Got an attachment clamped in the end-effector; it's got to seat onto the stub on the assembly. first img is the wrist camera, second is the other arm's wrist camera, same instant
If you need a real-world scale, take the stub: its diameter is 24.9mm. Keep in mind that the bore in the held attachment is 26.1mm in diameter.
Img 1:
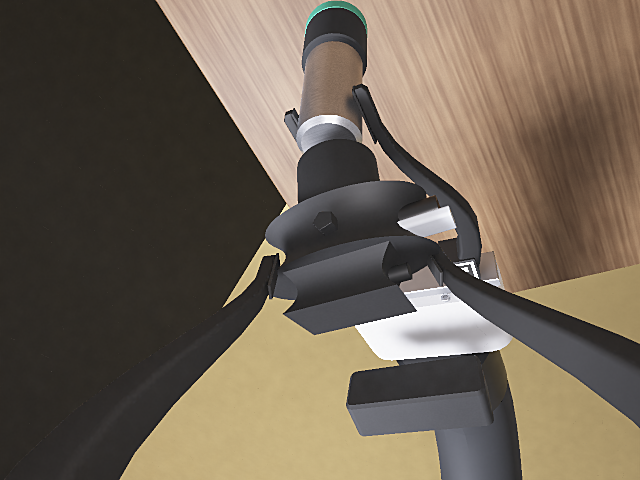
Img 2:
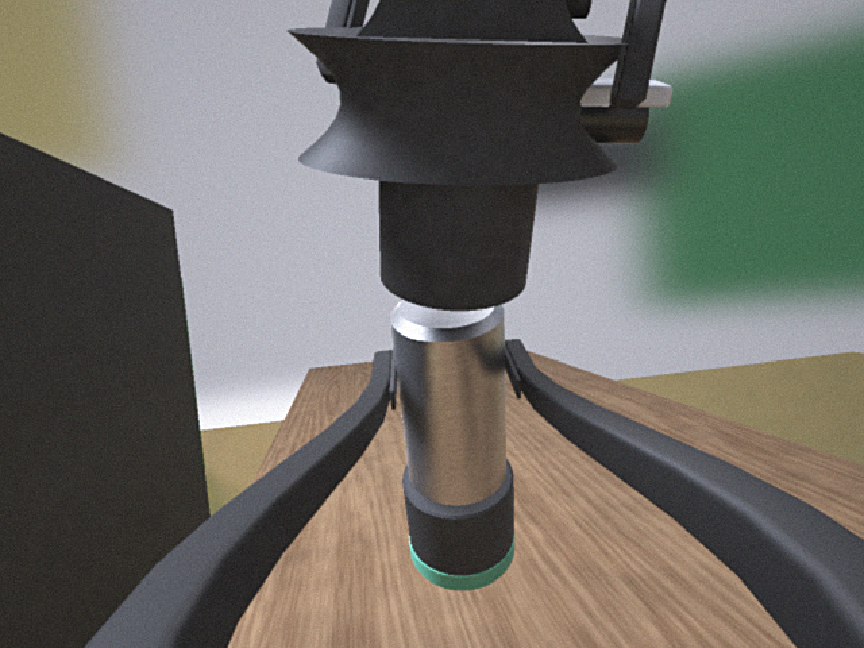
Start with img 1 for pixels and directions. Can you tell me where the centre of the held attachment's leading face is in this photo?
[336, 168]

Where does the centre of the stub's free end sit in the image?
[328, 144]

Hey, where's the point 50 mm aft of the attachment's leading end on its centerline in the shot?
[348, 289]

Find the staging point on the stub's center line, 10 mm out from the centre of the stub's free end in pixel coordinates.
[327, 164]

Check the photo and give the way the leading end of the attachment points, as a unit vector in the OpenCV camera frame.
[-0.05, -0.83, 0.55]

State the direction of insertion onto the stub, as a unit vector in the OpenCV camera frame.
[0.06, -0.83, 0.55]

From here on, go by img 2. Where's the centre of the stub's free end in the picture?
[446, 304]

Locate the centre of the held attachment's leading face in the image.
[453, 276]

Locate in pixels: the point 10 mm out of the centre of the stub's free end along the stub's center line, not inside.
[443, 262]

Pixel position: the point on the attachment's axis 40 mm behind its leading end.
[464, 60]

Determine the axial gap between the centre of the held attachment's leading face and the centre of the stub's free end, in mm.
8.5 mm

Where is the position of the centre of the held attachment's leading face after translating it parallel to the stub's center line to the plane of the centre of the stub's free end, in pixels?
[455, 313]

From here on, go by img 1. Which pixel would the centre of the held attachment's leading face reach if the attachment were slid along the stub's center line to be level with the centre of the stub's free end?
[337, 151]

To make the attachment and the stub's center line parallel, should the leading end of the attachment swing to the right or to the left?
Right

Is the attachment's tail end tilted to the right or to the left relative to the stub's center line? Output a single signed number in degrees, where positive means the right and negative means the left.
6

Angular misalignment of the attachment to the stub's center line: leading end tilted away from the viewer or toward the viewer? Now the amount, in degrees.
0 deg

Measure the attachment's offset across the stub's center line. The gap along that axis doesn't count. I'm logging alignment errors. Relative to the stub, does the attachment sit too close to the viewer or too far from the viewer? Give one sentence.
It sits too far from the viewer.

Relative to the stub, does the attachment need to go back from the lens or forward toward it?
Forward toward the lens, 3.3 mm.

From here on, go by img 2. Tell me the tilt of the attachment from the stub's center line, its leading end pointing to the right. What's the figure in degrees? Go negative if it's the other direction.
-6

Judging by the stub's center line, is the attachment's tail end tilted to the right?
Yes
